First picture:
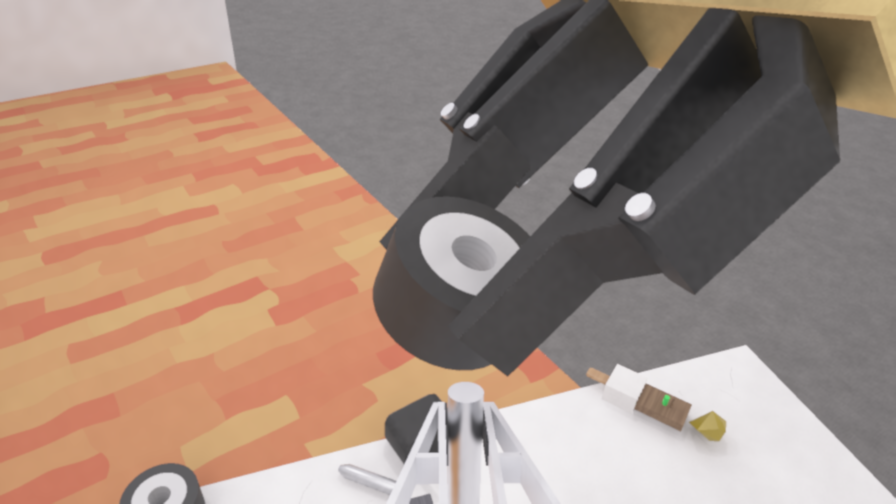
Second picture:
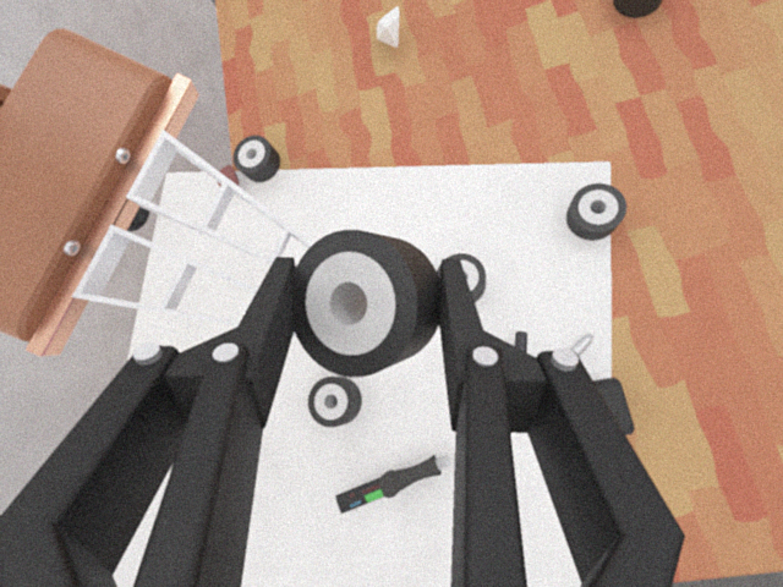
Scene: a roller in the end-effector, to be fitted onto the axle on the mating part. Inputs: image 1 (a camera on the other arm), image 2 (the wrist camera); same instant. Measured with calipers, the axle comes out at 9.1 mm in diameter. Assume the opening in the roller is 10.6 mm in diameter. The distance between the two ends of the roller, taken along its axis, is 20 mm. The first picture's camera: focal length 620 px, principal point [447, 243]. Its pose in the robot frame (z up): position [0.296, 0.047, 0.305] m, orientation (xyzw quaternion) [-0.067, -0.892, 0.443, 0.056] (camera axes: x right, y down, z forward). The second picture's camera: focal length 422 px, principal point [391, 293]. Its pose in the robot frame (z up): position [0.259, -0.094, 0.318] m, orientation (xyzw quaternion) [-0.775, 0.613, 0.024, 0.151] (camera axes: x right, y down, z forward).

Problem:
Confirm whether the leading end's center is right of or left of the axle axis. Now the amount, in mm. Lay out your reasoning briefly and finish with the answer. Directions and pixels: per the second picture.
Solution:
Leading end at [383, 299], axle at [373, 321]
Gap along the axis ≈ 23.5 mm
Pushed straight on, it lands at [381, 307]
Its miss has a component of 8.0 px right
Scale that way ≈ 2.95 px/mm
Offset = 8.0 / 2.95 = 2.7 mm
So: Right, 2.7 mm

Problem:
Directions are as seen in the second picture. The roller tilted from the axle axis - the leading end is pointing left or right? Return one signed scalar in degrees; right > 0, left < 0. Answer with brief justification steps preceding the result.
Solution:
Leading end at [383, 299]
10 mm back along its center line: [366, 301]
If it were straight, that would be at [384, 295]
The difference has a component of 17.5 px left
At about 3.8 px/mm, that's 17.5 / 3.8 = 4.6 mm
Its rear end leans asin(4.6 / 10) = 27° that way, so its leading end points right
So: 27

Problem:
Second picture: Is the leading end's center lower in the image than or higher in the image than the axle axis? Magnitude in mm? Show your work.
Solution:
Leading end at [383, 299], axle at [373, 321]
Gap along the axis ≈ 23.5 mm
Pushed straight on, it lands at [381, 307]
Its miss has a component of 13.9 px up in the image
Scale that way ≈ 2.94 px/mm
Offset = 13.9 / 2.94 = 4.7 mm
So: Higher, 4.7 mm

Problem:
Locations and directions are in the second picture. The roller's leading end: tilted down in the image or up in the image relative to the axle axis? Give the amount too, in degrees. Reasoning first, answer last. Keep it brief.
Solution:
Leading end at [383, 299]
10 mm back along its center line: [366, 301]
If it were straight, that would be at [384, 295]
The difference has a component of 5.6 px down in the image
At about 3.77 px/mm, that's 5.6 / 3.77 = 1.5 mm
Its rear end leans asin(1.5 / 10) = 9° that way, so its leading end points up in the image
So: Up, 9°
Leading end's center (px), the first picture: [445, 307]
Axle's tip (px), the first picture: [465, 392]
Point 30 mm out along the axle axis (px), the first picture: [468, 284]
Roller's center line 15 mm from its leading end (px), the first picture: [467, 266]
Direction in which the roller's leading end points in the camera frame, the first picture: [-0.33, 0.69, 0.65]
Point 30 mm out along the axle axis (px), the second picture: [373, 314]
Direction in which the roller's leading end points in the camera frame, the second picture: [0.42, -0.03, 0.91]
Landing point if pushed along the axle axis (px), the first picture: [444, 390]
